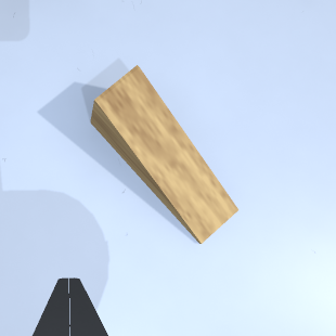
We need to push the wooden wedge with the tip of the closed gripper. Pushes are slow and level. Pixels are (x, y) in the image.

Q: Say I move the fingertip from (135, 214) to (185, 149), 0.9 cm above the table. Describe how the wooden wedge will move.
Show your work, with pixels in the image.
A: In the image, it goes mostly up.
The center of mass is at (150, 143).
The push's line passes right of the center of mass.
Pushing up, right of the center of mass, turns it counterclockwise.
Answer: It slides, and turns counterclockwise by about 40° (seen from above).
